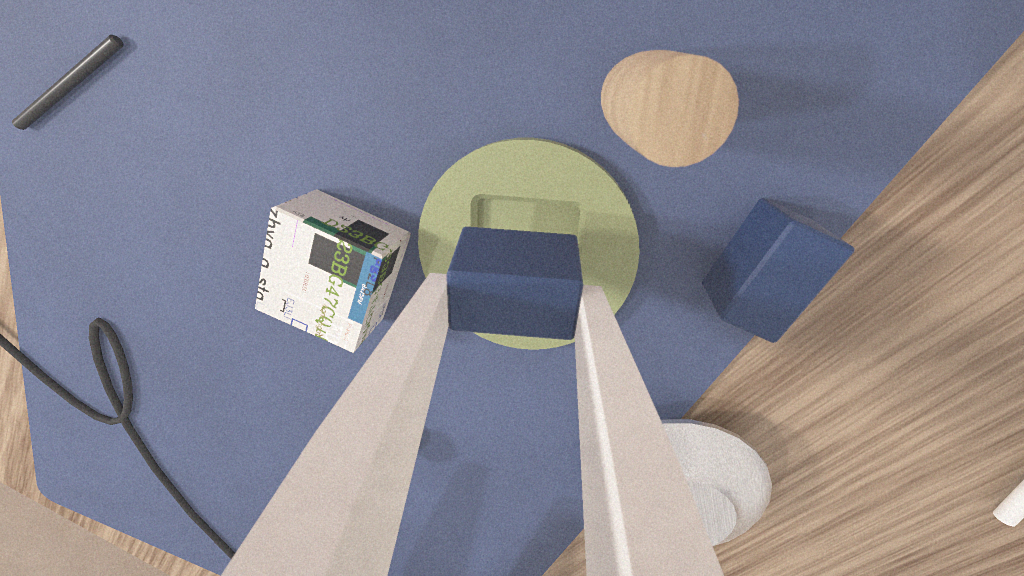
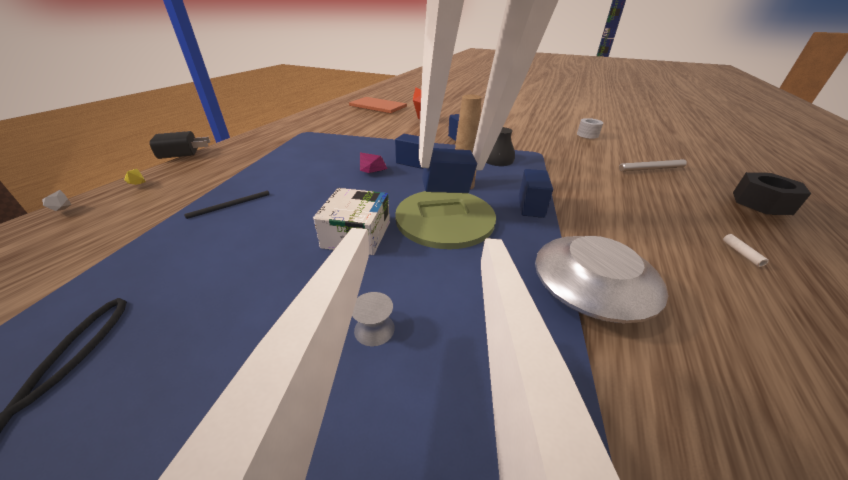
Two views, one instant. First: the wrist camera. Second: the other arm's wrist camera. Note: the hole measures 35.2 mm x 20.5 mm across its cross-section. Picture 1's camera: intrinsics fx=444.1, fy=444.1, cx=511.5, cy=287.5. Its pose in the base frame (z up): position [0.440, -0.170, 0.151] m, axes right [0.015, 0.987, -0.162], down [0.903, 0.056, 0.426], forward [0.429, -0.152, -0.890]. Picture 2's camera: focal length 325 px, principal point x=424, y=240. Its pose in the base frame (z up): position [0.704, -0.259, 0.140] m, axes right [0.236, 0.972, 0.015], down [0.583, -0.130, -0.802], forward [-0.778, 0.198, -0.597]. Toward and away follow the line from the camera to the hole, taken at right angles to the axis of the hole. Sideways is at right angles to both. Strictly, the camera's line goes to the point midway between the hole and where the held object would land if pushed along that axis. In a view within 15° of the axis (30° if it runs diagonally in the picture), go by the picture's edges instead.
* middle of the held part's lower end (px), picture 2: x=445, y=186
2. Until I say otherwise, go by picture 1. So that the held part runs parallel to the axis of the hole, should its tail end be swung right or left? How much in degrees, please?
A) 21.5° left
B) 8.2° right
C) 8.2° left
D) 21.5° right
C
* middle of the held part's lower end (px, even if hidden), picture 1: x=518, y=257
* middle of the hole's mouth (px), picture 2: x=443, y=207
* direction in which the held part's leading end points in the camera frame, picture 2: [-0.14, 0.72, 0.68]
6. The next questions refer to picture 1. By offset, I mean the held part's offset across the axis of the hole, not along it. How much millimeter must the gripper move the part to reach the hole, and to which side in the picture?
1 mm to the left
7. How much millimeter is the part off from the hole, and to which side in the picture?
1 mm to the right
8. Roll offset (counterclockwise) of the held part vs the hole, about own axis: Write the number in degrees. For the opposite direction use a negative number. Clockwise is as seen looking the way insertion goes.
-1.6
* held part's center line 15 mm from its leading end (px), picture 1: x=515, y=284
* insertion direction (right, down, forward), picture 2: [-0.01, 0.80, 0.60]
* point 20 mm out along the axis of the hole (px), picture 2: x=444, y=185
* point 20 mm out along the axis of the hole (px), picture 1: x=517, y=253
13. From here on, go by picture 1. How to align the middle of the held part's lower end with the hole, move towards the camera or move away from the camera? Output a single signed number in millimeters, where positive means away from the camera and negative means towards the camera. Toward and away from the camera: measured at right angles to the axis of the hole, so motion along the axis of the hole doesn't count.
-1
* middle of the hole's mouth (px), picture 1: x=526, y=232
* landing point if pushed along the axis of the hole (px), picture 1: x=526, y=236
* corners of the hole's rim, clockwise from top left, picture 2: x=419, y=202, x=460, y=199, x=467, y=212, x=423, y=216
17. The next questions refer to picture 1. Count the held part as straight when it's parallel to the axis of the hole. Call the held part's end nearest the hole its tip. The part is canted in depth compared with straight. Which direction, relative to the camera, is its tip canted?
Toward the camera
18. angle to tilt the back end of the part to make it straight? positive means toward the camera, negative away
+5.9°
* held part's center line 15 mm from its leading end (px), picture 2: x=448, y=169
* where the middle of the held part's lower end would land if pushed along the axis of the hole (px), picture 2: x=443, y=208
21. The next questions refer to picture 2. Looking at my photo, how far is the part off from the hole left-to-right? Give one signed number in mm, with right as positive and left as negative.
+1 mm
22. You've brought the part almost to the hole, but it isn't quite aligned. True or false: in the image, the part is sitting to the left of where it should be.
False
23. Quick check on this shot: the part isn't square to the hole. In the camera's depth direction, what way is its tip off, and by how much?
Away from the camera, 6.4°
